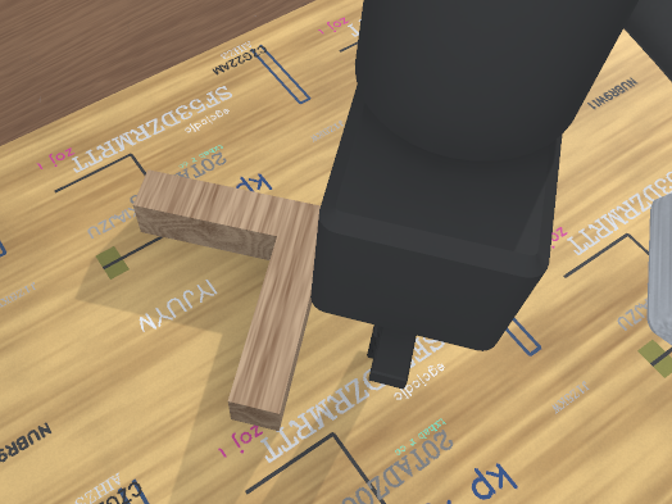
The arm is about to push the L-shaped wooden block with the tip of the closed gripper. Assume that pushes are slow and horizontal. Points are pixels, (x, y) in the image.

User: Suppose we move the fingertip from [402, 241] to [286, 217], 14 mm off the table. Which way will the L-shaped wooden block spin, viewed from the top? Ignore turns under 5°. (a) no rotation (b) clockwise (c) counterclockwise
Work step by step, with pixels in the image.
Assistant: In the image, it goes mostly left.
The center of mass is at [253, 269]. Projected to the push's height, it's at [253, 264].
The push's line passes above the center of mass.
Pushing left, above the center of mass, turns it counterclockwise.
Answer: c
